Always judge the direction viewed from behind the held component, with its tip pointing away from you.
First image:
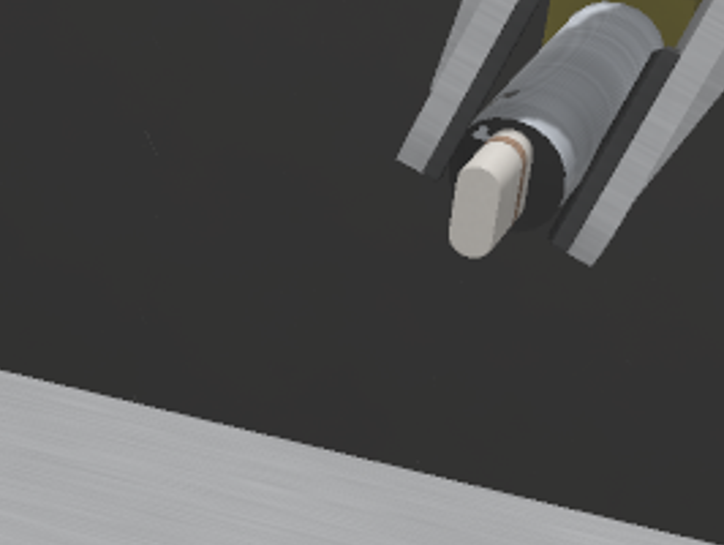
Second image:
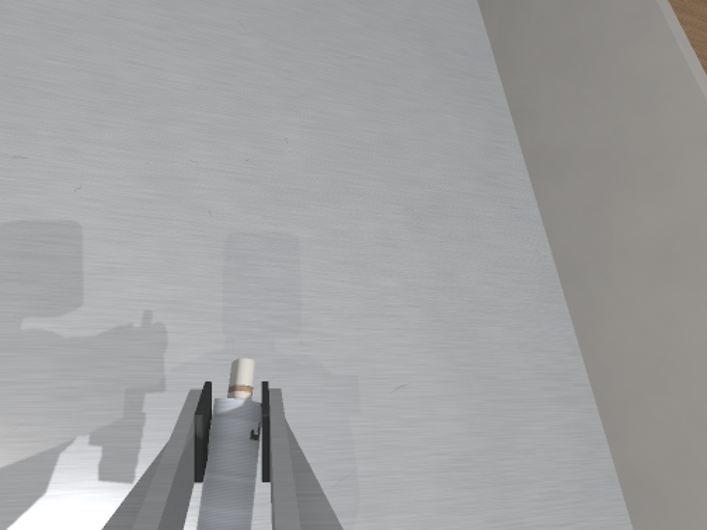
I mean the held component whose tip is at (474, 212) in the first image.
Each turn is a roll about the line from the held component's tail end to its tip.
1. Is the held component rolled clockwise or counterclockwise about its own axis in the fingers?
clockwise
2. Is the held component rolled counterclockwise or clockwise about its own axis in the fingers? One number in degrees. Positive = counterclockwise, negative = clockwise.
-19
